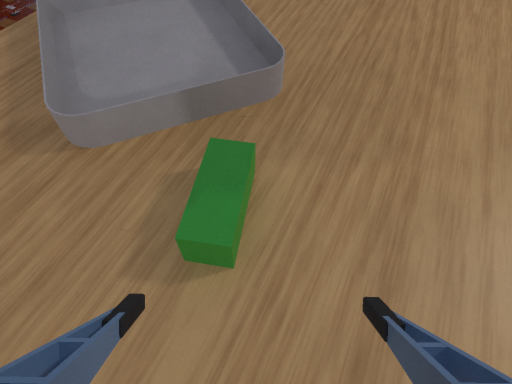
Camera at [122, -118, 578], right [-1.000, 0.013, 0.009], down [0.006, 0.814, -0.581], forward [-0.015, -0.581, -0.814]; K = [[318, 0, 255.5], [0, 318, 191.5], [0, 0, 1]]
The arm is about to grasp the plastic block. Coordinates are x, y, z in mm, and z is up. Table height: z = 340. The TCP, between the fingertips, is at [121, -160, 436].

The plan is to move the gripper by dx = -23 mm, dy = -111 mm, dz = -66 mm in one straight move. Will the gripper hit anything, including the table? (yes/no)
yes

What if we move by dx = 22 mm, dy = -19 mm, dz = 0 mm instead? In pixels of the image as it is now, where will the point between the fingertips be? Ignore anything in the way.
[206, 262]

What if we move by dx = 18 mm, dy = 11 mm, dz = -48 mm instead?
[220, 350]

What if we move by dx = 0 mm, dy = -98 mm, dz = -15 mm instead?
[252, 157]

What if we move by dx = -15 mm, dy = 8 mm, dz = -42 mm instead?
[281, 341]

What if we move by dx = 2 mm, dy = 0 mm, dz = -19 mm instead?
[248, 314]

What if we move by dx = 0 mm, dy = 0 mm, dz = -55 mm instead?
[253, 331]

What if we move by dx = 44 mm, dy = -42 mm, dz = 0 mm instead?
[166, 220]

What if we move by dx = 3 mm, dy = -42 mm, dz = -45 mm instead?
[247, 256]
